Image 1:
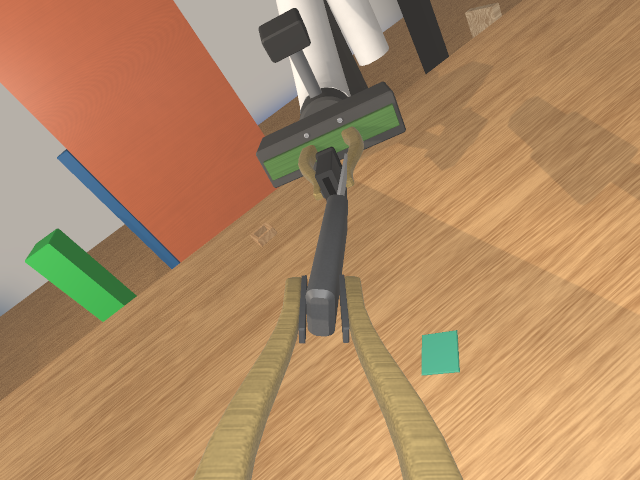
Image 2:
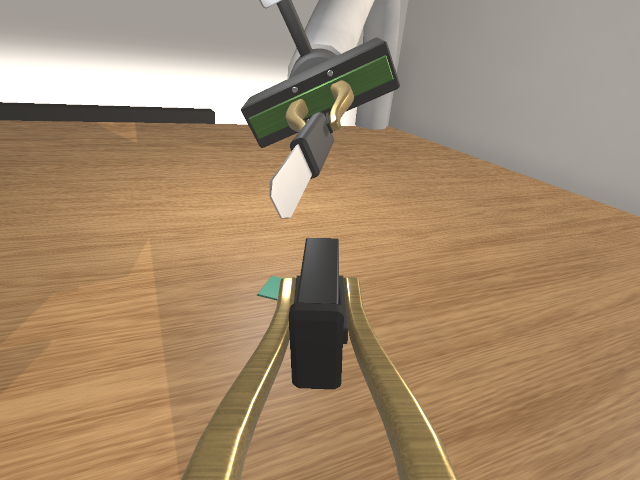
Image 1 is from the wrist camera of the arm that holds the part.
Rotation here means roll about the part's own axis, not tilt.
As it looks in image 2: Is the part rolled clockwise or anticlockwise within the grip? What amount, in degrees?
0°
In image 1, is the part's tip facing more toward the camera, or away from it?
away
